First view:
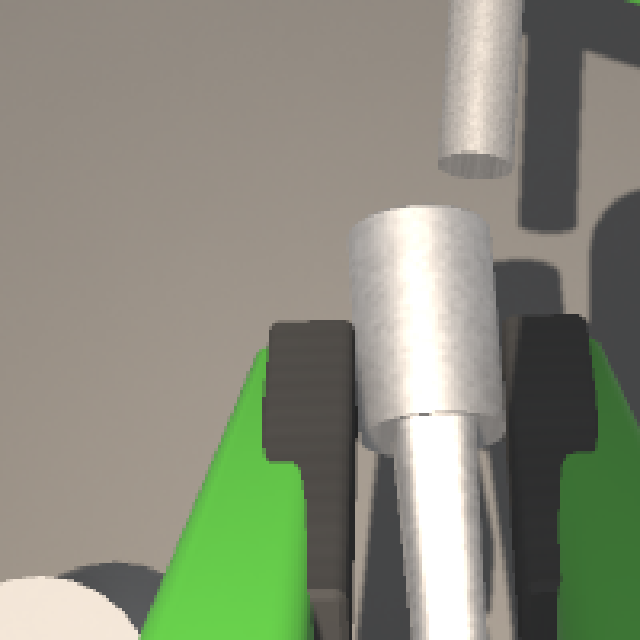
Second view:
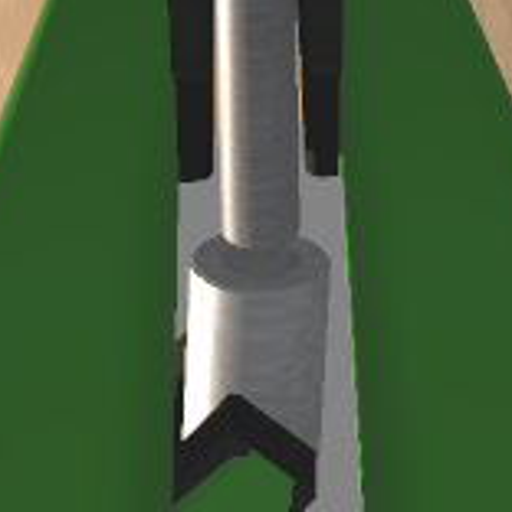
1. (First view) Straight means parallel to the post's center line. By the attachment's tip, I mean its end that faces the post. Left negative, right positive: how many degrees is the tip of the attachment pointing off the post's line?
-8.0°
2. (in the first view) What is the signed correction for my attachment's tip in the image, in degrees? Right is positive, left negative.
8.0°
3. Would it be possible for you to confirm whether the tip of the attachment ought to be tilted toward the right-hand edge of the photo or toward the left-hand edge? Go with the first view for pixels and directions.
It ought to be tilted toward the right-hand edge.
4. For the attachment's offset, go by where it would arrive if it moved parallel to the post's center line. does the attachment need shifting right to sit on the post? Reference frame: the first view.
yes
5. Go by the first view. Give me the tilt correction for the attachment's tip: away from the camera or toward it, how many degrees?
Toward the camera, 3.6°
